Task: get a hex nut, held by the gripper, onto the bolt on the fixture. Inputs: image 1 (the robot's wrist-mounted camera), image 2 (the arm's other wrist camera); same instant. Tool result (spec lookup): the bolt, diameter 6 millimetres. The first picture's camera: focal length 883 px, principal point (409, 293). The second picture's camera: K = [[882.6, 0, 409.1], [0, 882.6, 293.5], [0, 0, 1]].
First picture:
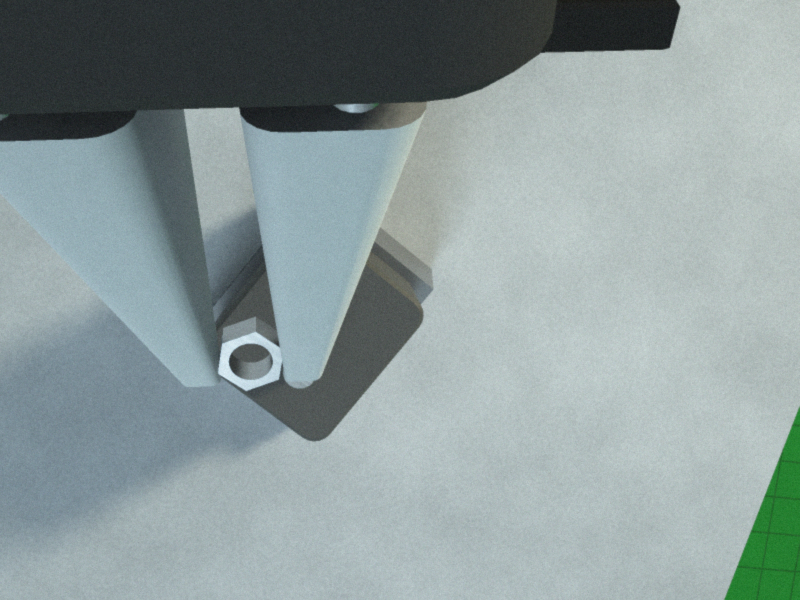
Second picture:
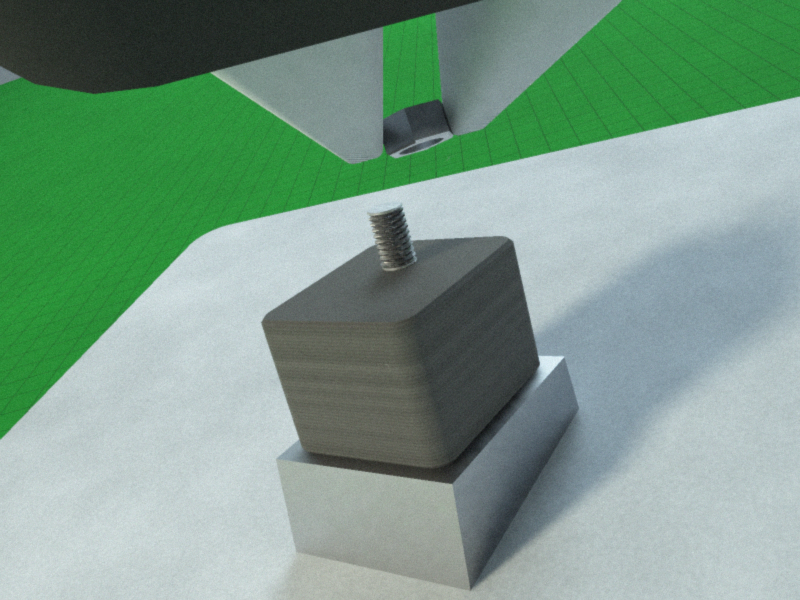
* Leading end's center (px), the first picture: (251, 344)
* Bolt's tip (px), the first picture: (299, 373)
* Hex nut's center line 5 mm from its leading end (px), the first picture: (250, 361)
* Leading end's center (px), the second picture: (421, 146)
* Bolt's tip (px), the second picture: (384, 207)
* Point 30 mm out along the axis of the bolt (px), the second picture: (332, 13)
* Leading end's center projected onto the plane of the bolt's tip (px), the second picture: (435, 204)
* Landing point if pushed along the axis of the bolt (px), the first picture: (255, 332)
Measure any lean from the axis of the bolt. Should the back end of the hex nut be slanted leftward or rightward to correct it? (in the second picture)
It should be slanted rightward.
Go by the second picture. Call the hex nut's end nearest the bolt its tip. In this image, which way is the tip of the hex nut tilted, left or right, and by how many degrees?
Right, 5 degrees
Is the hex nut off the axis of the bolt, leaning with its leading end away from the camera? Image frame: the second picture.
No
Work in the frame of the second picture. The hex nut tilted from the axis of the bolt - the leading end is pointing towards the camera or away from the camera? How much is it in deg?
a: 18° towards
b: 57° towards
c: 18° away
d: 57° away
a
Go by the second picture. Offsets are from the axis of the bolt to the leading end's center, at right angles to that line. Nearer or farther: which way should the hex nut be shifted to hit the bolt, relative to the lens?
Farther
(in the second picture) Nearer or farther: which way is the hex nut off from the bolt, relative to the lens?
Nearer
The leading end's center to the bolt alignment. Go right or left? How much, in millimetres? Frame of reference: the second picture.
7.7 mm left
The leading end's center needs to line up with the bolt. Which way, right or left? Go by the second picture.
Left
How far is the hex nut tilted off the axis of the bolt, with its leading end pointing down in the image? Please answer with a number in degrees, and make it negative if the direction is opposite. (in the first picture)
-18
